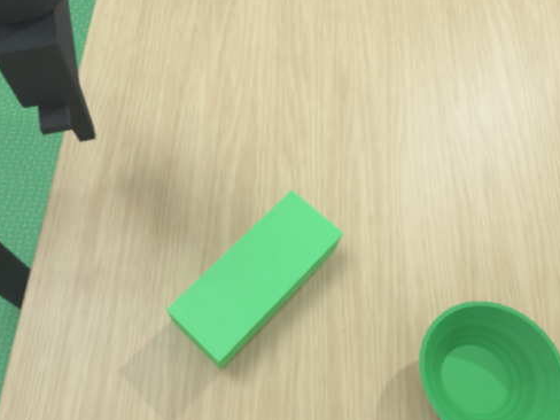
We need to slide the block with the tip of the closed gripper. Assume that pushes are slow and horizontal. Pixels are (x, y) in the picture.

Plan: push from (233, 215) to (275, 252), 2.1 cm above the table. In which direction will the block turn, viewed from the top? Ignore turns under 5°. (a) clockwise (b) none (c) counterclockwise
a
